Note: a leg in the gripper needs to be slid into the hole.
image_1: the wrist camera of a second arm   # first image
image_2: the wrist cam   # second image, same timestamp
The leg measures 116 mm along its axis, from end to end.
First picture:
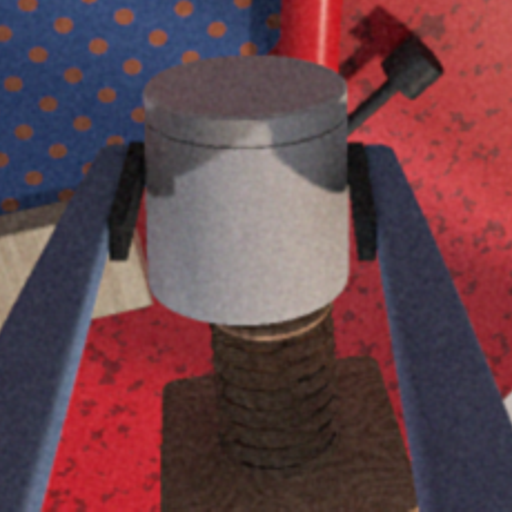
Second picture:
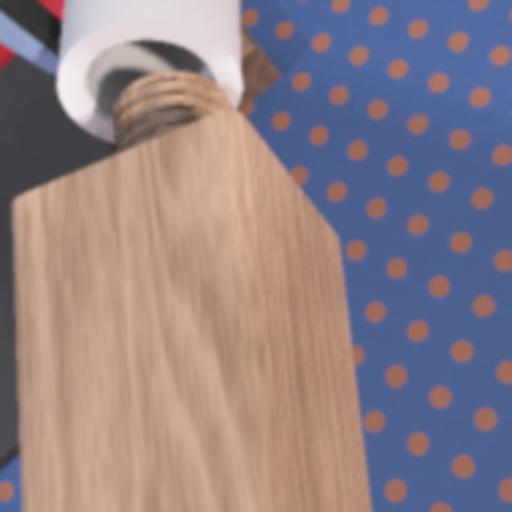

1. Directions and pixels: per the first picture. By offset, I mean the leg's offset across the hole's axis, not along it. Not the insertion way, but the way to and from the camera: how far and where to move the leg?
1.5 mm closer to the camera
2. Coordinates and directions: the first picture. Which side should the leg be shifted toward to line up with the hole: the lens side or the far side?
the lens side
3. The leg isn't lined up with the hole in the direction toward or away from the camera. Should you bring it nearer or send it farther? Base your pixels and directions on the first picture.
Nearer
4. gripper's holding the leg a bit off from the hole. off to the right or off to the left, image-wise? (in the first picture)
to the right
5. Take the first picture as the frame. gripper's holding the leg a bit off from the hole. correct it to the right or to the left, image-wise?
to the left
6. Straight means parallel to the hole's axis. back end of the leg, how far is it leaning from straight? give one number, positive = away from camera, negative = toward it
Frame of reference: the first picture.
+2°
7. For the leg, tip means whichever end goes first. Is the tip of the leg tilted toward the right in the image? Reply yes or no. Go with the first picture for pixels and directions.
no
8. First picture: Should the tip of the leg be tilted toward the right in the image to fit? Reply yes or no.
yes
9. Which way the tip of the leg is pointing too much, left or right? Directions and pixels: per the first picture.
It points too much to the left.
